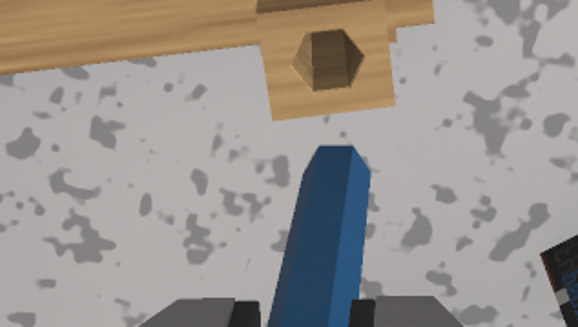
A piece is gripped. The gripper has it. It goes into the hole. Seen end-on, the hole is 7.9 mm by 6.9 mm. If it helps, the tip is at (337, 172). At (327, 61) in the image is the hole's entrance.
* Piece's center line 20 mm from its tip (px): (323, 255)
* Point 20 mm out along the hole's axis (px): (332, 140)
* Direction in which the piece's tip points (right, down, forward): [0.00, -0.31, 0.95]
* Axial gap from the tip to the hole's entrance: 2 mm
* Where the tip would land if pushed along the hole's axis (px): (336, 166)
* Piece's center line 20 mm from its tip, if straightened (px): (343, 267)
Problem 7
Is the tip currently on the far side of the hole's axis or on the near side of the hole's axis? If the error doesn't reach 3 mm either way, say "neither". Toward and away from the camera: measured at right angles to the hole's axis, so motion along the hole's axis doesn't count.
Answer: Far side
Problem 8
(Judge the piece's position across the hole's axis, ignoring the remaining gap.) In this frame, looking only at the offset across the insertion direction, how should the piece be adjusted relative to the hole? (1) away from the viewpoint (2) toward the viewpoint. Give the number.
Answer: 2
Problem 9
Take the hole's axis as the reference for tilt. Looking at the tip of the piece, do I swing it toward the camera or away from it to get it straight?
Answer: Toward
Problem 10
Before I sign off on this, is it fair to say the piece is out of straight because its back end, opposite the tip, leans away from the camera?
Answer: No
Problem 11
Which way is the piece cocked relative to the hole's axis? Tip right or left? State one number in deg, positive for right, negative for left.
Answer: +5
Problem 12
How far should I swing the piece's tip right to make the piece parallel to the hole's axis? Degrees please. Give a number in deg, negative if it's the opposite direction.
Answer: -5
